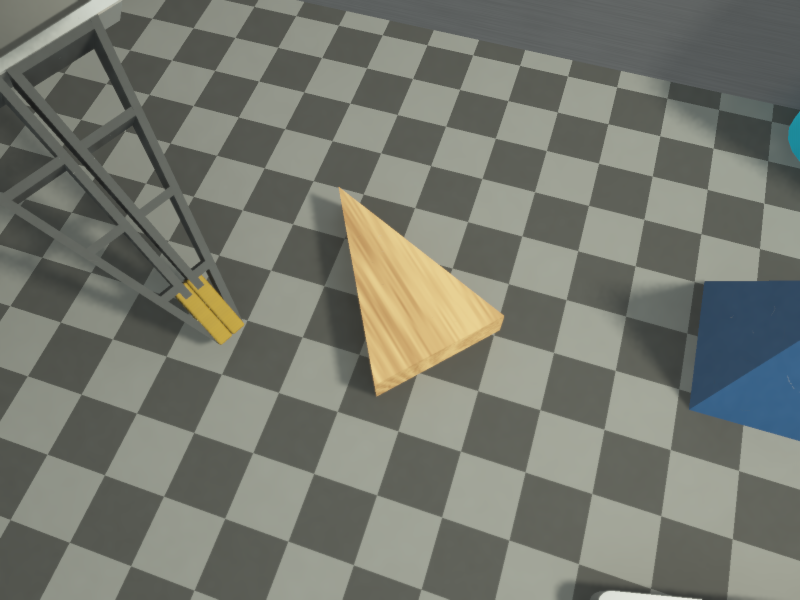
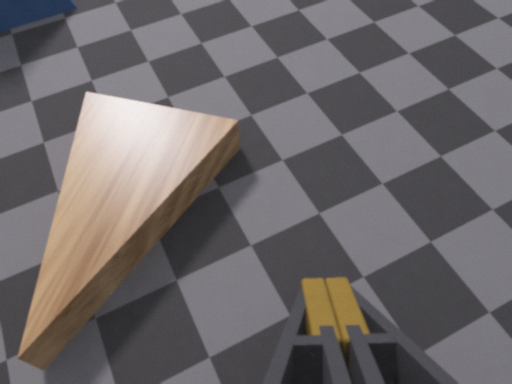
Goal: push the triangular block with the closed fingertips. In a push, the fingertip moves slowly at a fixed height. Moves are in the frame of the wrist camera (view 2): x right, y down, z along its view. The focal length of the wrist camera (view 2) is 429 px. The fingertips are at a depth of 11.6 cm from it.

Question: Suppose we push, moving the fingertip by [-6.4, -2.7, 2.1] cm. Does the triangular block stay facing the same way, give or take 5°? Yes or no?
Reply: No

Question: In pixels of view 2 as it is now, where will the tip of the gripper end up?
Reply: [114, 195]

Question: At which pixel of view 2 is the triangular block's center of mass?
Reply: [129, 183]

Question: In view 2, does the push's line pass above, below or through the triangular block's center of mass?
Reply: Below it
